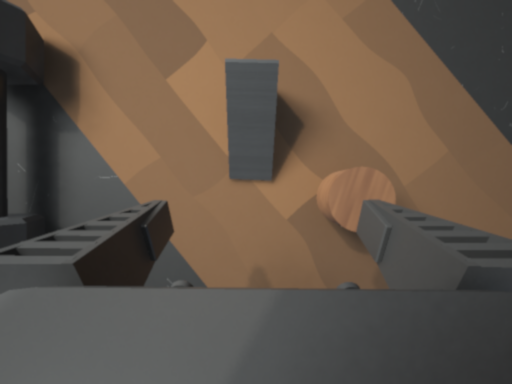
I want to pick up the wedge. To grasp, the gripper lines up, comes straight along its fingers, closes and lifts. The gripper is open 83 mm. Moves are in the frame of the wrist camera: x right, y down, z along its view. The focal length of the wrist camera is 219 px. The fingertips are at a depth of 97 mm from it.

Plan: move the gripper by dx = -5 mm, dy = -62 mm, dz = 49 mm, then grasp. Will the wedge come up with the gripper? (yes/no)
yes
